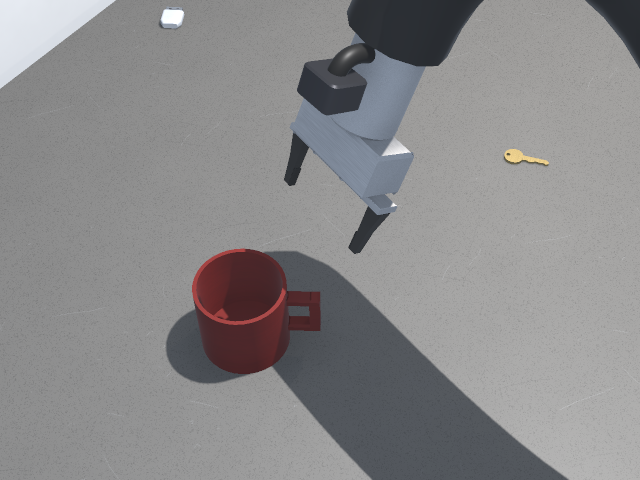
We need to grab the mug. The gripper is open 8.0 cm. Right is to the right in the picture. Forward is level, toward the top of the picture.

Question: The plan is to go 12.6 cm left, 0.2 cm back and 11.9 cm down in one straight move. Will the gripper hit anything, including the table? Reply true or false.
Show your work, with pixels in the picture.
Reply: Path of the gripper's tip: (320, 215) to (181, 305)
Height above the table: 13.9 cm to 2.1 cm
After 9.1 cm, a finger hits the mug at (276, 301).
Answer: true
